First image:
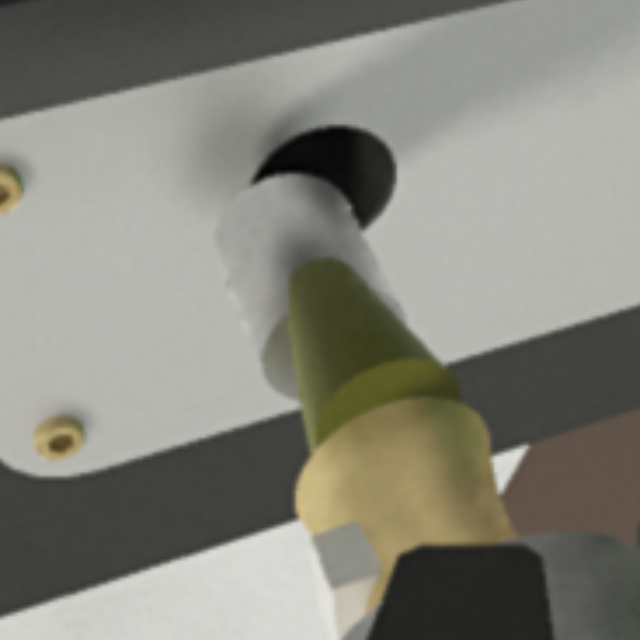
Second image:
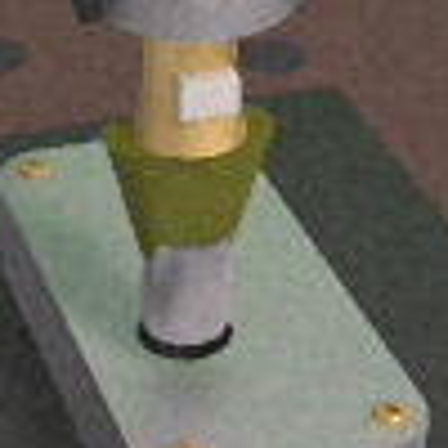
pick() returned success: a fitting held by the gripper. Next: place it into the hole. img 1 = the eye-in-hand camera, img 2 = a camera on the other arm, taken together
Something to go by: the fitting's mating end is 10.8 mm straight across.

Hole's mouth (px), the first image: [323, 189]
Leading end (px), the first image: [281, 228]
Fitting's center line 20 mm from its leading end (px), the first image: [360, 400]
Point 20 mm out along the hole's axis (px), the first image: [403, 347]
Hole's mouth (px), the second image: [184, 331]
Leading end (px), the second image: [185, 320]
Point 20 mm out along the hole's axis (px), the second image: [186, 198]
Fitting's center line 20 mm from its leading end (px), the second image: [187, 183]
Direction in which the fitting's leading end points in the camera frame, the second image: [-0.03, 0.79, 0.62]
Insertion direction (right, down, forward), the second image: [-0.02, 0.79, 0.62]
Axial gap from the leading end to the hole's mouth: 5.3 mm
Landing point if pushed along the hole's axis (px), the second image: [184, 355]
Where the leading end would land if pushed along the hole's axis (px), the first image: [262, 188]

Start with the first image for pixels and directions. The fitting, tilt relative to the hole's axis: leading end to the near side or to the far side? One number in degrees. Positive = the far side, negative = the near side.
0

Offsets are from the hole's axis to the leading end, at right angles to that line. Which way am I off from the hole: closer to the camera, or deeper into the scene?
Closer to the camera.

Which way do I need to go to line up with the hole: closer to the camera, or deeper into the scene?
Deeper into the scene.
